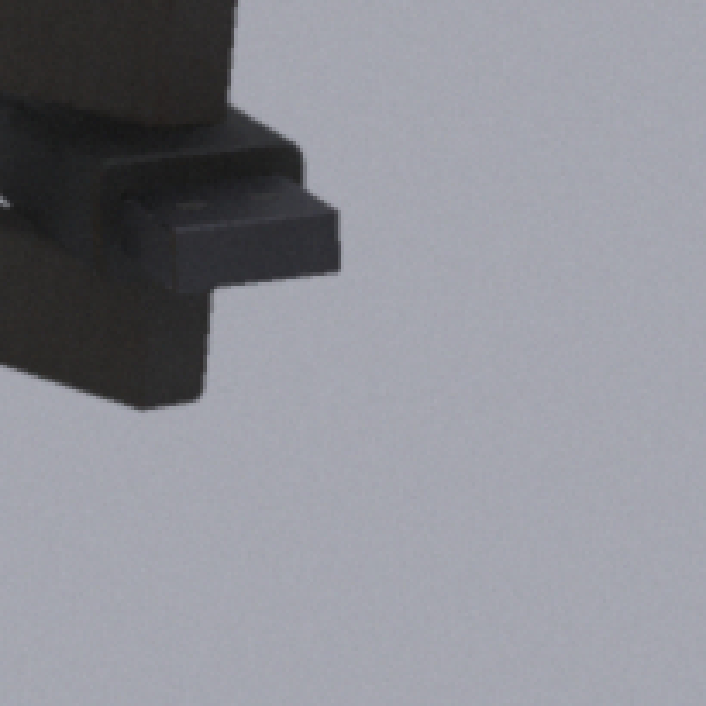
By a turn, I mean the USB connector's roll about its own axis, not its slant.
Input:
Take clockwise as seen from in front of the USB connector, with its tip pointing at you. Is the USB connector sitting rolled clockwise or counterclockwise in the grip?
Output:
Counterclockwise
